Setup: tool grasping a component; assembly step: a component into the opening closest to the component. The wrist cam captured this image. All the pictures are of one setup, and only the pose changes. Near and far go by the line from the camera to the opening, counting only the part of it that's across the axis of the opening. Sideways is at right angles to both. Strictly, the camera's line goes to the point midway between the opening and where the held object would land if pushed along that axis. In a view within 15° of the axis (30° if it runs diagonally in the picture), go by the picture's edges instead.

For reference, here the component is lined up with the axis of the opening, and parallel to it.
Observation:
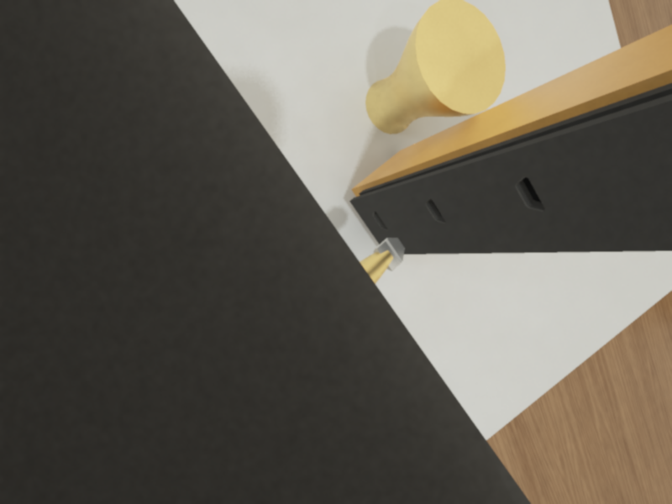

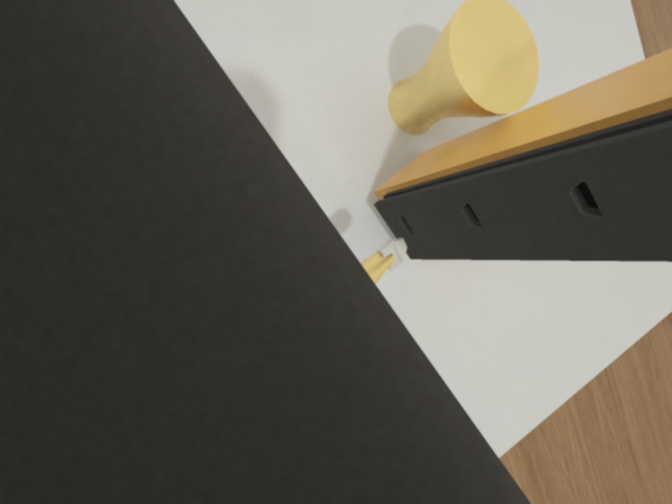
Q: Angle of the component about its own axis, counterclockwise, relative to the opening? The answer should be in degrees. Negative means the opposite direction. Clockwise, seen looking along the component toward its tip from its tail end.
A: -26
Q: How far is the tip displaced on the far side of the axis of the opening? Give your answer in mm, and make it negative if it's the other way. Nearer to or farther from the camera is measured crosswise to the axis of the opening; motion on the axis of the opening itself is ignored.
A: 2.7
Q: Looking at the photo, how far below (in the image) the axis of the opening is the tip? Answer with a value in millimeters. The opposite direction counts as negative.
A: -9.3
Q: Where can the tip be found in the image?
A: (403, 242)
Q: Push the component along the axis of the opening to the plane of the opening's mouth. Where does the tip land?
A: (448, 201)
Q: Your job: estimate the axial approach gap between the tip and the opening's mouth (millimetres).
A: 24.3

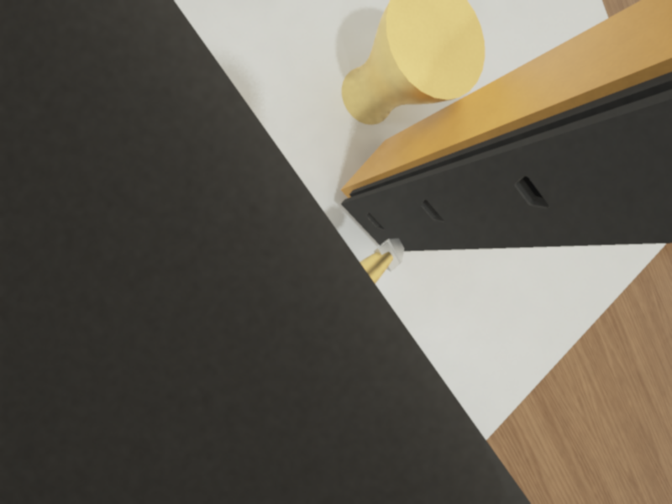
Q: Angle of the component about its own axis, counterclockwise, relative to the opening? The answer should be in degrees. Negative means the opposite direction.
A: -10
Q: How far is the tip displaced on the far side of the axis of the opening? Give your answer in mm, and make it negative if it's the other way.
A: 4.4
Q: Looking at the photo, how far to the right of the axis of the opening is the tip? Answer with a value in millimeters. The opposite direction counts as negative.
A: -1.7
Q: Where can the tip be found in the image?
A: (399, 243)
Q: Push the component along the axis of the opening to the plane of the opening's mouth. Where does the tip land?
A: (423, 213)
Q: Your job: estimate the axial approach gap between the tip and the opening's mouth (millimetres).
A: 14.8

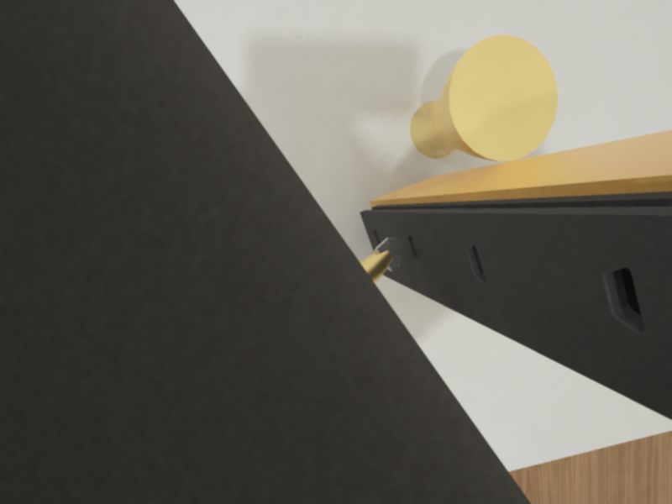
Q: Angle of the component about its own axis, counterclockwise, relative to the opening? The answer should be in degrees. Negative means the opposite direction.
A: 0
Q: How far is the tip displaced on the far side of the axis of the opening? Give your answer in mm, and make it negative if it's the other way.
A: -1.7
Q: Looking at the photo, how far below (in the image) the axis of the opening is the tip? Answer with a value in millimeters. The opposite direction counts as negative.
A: -3.5
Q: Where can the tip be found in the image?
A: (399, 243)
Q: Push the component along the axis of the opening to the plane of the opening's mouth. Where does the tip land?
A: (410, 238)
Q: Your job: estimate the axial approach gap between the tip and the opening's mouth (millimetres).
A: 4.1

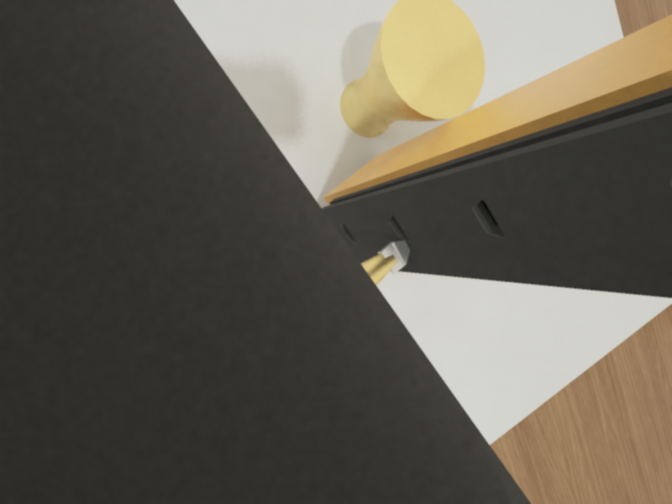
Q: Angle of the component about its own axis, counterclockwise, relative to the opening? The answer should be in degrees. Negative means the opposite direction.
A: -16
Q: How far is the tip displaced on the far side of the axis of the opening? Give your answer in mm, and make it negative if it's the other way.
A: 2.6
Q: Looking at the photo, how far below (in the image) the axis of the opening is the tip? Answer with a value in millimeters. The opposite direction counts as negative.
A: 5.9
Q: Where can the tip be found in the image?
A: (406, 244)
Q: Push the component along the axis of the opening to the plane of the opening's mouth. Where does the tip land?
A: (406, 244)
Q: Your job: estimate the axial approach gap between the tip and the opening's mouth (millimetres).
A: 0.3

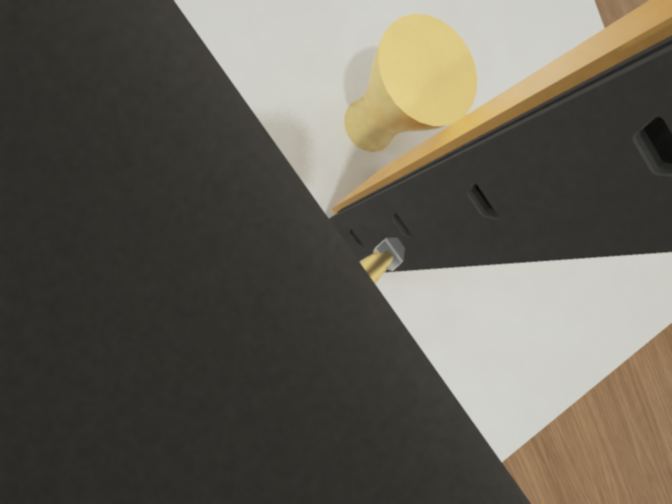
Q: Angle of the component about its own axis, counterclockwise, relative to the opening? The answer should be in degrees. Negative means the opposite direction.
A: -1
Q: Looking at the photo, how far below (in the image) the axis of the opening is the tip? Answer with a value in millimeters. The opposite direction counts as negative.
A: 4.2
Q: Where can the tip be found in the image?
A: (399, 243)
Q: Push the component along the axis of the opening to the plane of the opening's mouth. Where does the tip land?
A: (407, 235)
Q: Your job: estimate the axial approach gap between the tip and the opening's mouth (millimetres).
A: 4.3

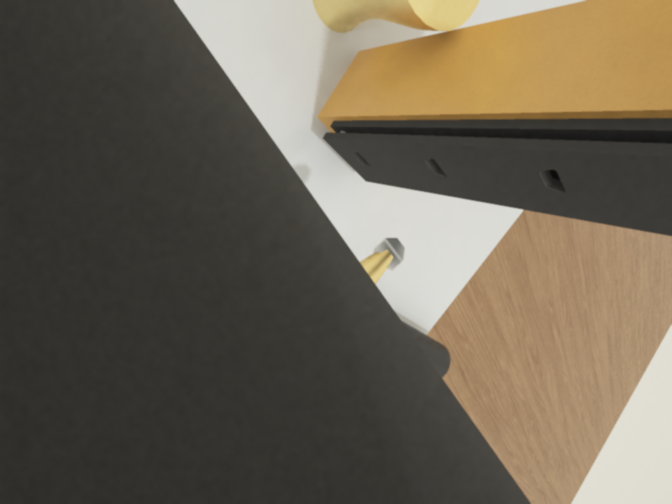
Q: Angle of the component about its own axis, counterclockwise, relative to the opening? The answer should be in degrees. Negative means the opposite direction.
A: 29
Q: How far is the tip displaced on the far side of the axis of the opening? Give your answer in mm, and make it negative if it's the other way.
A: 2.7
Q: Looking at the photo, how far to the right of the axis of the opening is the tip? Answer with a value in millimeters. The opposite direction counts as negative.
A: 2.6
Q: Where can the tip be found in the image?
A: (399, 243)
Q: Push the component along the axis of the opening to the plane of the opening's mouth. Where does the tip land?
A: (439, 174)
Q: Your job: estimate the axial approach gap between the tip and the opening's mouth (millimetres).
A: 29.2
